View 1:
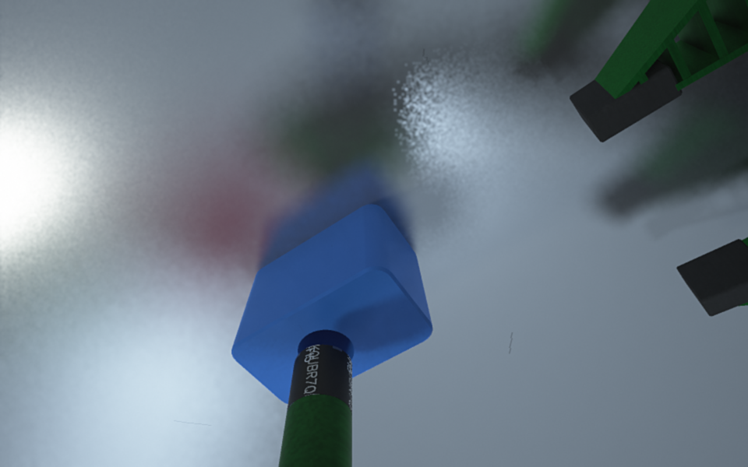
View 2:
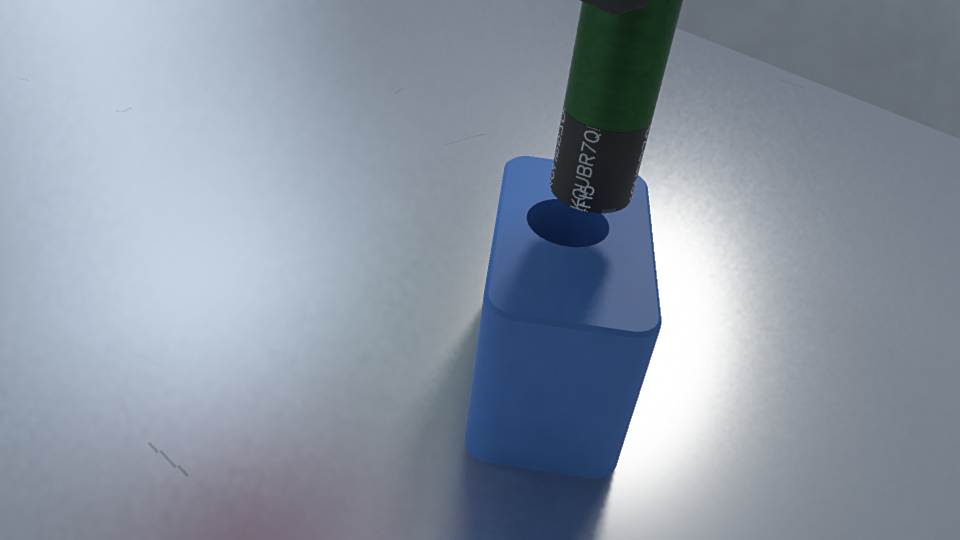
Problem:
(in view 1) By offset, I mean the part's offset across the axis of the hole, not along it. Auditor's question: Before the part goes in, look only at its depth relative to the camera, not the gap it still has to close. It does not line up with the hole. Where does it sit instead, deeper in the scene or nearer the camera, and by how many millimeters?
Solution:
Nearer the camera, 3.8 mm
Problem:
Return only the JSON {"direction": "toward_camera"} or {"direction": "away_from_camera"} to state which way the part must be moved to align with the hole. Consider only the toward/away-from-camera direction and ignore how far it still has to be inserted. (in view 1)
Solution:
{"direction": "away_from_camera"}
